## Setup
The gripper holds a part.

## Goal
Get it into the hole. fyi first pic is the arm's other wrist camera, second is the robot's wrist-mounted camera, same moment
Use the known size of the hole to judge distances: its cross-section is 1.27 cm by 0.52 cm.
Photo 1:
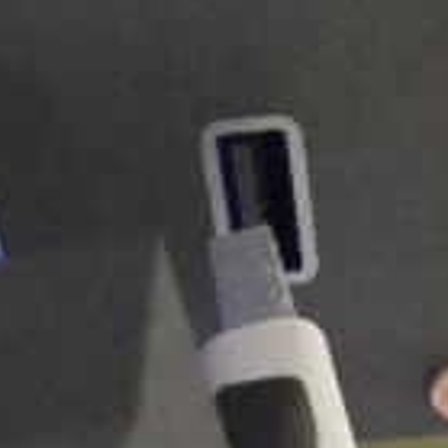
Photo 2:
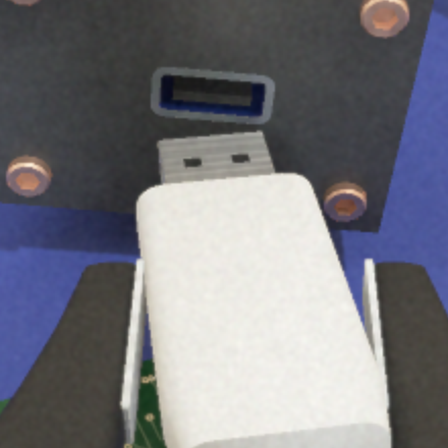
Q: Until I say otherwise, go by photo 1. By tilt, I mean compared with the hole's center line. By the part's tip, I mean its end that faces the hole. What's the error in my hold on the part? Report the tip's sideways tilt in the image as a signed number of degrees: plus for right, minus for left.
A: -9°
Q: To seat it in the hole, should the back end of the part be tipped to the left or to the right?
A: left
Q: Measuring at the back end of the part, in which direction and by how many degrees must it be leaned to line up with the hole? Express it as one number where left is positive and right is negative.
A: +9°
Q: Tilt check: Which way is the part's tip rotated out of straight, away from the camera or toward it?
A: The tip is rotated 7° toward the camera.
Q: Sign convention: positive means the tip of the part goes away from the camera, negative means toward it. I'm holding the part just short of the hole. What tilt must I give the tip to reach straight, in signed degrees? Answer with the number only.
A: 7
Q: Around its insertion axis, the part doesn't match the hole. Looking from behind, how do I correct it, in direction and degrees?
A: Clockwise by 6°
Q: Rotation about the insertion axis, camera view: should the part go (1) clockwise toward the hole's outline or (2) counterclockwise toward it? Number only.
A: 1
